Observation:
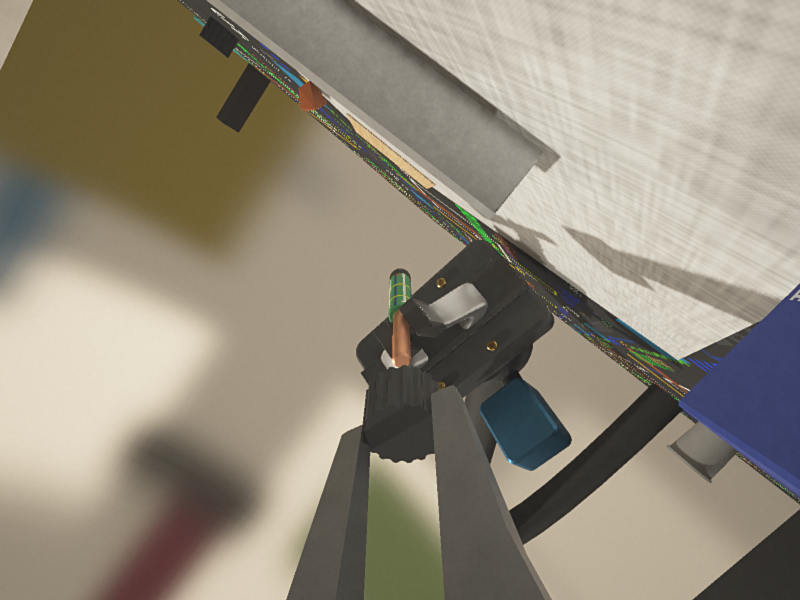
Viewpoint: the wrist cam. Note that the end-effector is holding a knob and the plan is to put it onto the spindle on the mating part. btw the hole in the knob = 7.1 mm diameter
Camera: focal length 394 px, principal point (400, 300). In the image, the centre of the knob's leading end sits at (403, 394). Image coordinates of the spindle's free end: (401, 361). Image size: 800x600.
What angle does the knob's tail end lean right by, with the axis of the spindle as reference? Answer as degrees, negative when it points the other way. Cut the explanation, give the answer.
-0.4

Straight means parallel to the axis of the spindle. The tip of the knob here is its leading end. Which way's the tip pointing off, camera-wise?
Toward the camera.

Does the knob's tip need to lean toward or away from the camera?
It needs to lean away from the camera.
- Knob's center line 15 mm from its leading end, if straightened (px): (403, 431)

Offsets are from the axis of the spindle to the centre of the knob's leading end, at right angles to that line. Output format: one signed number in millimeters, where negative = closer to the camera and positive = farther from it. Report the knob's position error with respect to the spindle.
-4.1

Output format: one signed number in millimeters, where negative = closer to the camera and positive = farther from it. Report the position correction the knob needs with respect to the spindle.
4.1
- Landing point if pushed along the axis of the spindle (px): (402, 351)
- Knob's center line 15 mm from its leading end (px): (403, 433)
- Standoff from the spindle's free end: 23.4 mm

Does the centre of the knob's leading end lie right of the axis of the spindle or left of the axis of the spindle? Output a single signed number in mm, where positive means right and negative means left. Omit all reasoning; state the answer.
0.2

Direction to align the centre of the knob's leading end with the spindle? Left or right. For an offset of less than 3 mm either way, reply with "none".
none
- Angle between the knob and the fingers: 0.0 degrees
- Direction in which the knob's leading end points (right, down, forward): [0.00, -0.48, 0.88]
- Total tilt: 3.0 degrees
